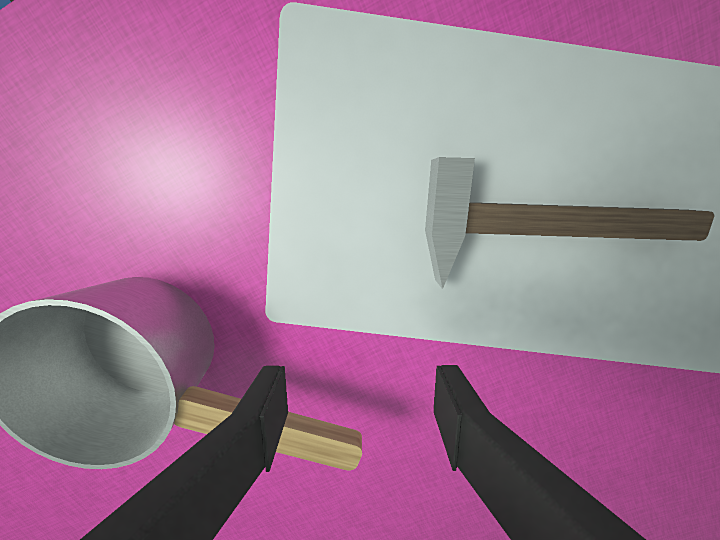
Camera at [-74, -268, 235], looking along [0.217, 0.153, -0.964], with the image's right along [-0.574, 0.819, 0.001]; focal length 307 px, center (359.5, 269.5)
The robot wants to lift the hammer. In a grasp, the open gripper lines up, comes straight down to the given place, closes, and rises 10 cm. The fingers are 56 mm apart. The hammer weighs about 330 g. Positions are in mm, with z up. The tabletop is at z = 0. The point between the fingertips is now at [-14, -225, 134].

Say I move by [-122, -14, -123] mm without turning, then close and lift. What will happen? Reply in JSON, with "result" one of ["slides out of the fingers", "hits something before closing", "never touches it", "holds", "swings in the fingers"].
{"result": "never touches it"}

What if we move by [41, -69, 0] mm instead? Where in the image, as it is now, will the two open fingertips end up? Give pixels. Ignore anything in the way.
[72, 376] and [221, 376]

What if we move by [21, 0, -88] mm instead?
[300, 327] and [383, 326]
